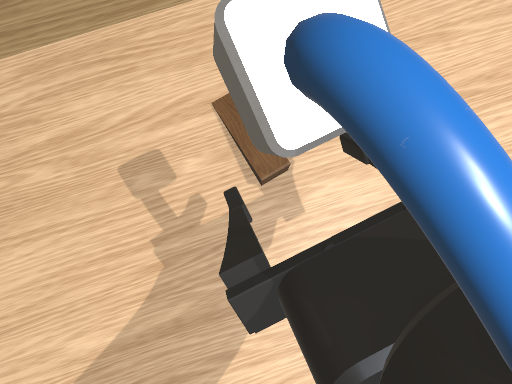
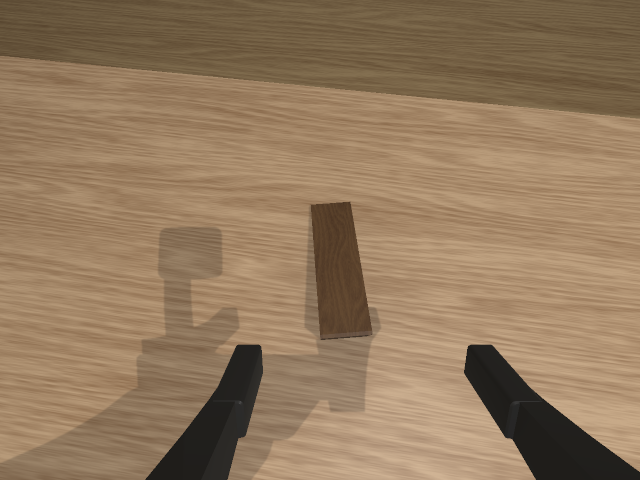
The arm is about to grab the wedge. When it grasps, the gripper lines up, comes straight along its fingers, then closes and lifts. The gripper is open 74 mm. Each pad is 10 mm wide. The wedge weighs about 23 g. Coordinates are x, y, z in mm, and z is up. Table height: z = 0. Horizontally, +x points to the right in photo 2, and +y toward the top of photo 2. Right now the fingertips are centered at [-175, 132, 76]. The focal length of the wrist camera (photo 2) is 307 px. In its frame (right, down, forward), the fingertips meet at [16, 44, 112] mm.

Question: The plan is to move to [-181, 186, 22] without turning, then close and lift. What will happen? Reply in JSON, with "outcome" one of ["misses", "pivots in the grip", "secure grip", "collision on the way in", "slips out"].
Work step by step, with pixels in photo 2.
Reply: Open fingertips: [276, 258] and [401, 258]
Their height above the table: 22 mm
Way in: clear.
Between the pads: nothing. They close 3 mm to the side of it.
Answer: {"outcome": "misses"}
